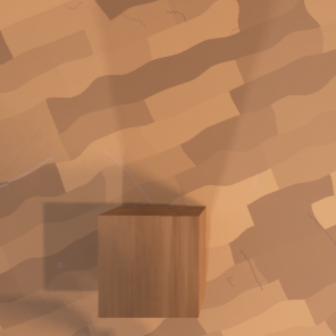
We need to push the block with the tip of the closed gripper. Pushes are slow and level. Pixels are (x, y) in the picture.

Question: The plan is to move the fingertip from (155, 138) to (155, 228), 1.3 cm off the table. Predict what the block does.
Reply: It slides along with almost no turn.
